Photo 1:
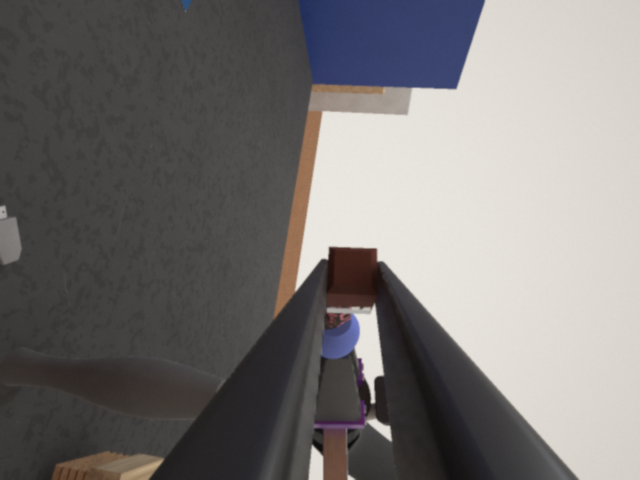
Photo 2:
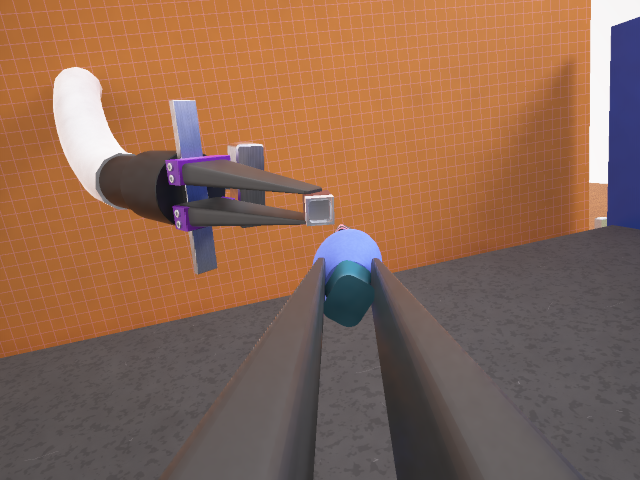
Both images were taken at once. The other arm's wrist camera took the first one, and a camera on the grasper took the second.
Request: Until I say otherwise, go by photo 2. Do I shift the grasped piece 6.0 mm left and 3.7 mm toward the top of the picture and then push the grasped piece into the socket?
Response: No. Tilt the grasped piece's tail end 9 deg right, pivoting on its leading end. Turn it 31 deg counterclockwise, as seen from its tail end. Then make that move, and slide it straight in.
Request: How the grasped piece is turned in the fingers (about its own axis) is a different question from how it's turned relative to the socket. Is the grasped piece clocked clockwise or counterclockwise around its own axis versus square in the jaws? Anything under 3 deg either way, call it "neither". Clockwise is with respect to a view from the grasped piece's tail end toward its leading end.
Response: Clockwise
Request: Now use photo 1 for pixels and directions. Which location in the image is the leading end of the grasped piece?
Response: (336, 305)
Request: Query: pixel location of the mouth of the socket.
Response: (349, 292)
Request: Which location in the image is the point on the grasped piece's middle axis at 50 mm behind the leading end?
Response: (334, 343)
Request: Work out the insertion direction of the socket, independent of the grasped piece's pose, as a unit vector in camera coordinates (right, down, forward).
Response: [-0.02, -0.41, -0.91]
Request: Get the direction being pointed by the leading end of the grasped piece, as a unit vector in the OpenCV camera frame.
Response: [-0.01, -0.55, -0.83]
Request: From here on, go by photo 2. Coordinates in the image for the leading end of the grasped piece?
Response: (345, 238)
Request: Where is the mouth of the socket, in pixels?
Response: (320, 211)
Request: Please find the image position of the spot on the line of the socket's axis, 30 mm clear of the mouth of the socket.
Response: (328, 225)
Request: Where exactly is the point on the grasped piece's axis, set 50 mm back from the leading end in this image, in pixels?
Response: (347, 285)
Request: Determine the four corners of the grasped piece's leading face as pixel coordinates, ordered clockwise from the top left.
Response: (340, 224), (360, 234), (349, 253), (330, 242)
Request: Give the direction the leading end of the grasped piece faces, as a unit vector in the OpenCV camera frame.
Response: [0.04, -0.28, 0.96]
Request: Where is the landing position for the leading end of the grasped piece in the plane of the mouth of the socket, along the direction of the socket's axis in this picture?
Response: (331, 218)
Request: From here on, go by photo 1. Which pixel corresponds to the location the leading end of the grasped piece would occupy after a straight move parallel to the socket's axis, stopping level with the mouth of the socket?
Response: (338, 275)
